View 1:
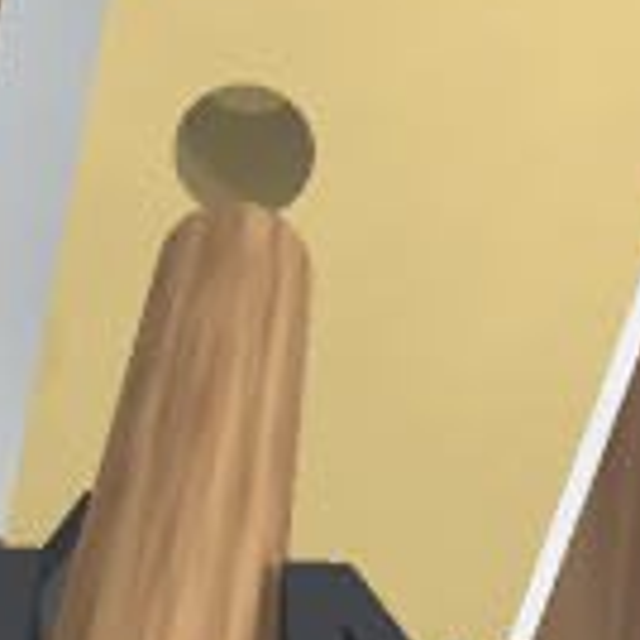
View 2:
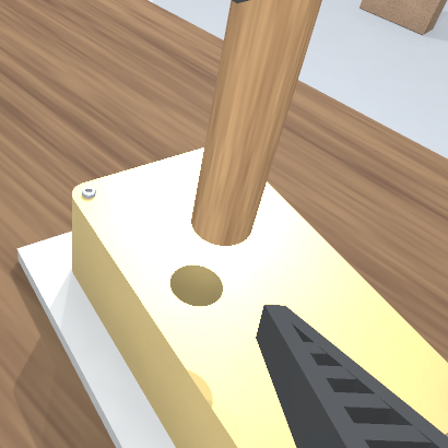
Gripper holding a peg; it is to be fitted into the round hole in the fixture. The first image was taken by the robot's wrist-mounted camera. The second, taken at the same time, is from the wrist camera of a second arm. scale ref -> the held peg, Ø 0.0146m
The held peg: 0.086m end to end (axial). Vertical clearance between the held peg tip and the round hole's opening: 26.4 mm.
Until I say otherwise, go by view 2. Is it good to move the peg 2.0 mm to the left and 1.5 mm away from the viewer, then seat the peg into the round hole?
No. Tilt the peg's back end 2° away from the viewer, pivoting on its leading end. Then make that move, and slide it straight in.
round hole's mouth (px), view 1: [243, 153]
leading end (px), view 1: [234, 276]
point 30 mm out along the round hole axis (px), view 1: [235, 266]
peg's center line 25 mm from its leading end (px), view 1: [212, 398]
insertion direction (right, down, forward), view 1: [0.02, -0.49, 0.87]
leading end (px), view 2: [221, 223]
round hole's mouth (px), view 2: [196, 285]
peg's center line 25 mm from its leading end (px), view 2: [241, 140]
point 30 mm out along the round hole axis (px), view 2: [217, 206]
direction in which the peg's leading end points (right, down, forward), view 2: [0.00, 0.63, 0.78]
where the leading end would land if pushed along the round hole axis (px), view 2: [202, 291]
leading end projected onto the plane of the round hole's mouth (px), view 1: [242, 176]
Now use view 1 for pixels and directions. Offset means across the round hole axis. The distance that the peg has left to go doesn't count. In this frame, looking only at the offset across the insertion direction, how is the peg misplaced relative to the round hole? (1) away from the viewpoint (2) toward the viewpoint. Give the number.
1
